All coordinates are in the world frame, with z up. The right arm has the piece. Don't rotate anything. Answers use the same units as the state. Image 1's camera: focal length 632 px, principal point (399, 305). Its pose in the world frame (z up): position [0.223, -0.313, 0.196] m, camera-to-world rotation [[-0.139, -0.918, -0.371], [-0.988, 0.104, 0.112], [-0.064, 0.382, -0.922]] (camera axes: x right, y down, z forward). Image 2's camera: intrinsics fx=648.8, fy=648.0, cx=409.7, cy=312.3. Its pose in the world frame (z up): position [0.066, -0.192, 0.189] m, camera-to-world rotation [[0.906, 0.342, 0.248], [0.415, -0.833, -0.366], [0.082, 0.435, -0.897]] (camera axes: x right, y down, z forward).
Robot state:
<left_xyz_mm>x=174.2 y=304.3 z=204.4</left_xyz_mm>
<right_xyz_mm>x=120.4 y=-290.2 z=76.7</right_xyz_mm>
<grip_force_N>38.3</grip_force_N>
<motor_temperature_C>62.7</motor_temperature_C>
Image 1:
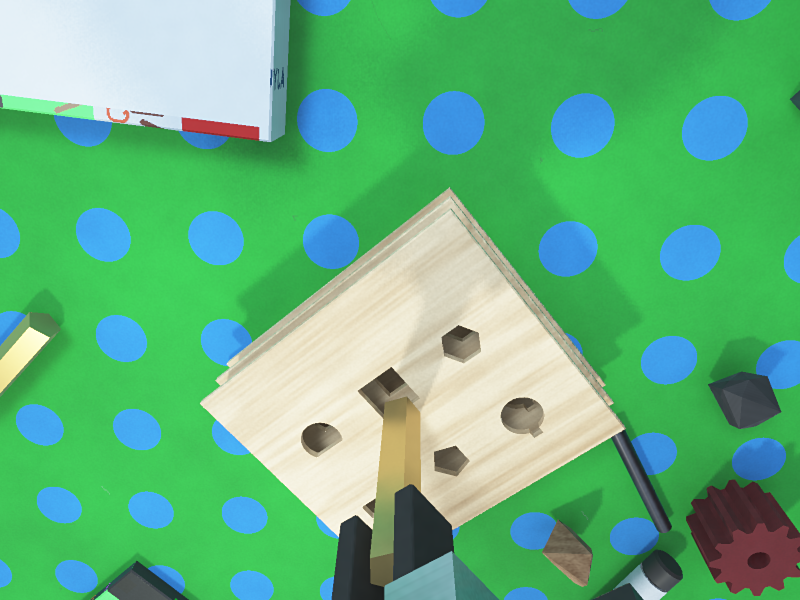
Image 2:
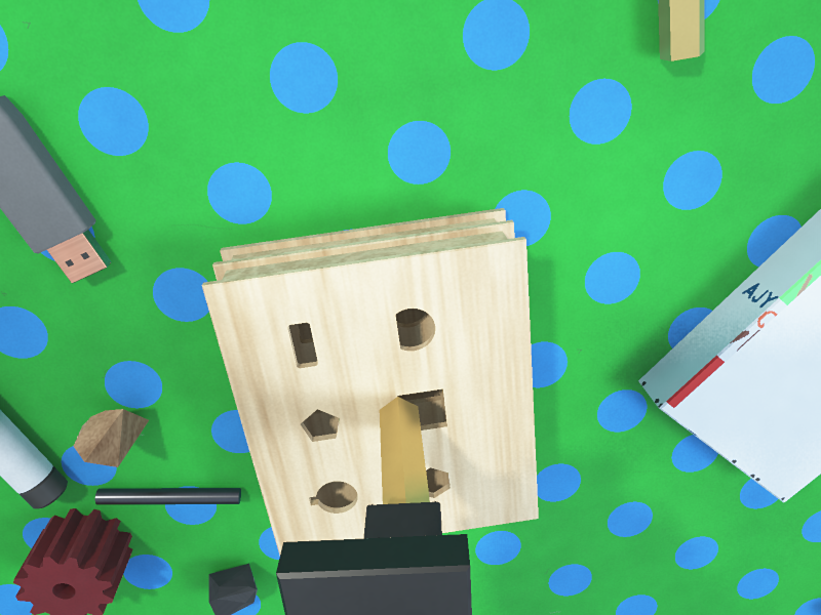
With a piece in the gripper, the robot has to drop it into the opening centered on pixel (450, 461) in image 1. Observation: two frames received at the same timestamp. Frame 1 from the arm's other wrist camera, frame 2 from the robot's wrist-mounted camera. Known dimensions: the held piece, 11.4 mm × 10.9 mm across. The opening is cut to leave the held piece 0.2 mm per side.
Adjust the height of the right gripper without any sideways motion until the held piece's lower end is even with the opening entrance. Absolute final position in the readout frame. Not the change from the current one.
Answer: x=120.4 y=-290.2 z=76.3
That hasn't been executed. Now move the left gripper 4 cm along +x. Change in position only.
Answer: x=40.0 y=0.0 z=0.0
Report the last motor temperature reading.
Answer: 62.7 C
